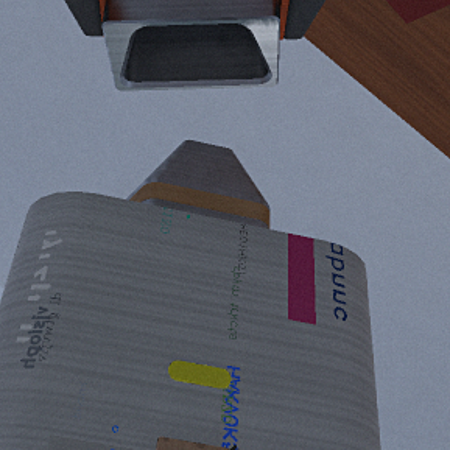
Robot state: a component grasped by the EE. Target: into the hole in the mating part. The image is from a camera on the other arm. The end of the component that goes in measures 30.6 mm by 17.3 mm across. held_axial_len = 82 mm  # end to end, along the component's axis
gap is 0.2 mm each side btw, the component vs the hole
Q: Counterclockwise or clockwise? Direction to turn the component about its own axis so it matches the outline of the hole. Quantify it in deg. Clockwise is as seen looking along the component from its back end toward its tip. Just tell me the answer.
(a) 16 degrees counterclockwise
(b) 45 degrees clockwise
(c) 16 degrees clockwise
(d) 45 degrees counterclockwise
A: a
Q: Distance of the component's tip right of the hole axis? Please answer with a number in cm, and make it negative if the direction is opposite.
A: 0.2
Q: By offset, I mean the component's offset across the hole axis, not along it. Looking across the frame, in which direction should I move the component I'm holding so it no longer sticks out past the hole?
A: To the left.
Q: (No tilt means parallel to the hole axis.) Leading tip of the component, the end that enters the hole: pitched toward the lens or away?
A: Away
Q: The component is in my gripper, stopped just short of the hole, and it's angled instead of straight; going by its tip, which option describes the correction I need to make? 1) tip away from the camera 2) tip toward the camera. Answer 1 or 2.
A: 2
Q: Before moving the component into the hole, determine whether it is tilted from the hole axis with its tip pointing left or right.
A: right
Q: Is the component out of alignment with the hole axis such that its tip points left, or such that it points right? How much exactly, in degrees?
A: 5 degrees right
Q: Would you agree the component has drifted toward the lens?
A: No
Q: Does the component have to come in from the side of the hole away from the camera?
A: Yes
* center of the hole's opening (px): [193, 56]
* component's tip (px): [204, 155]
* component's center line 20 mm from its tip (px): [195, 249]
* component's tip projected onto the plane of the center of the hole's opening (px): [205, 68]
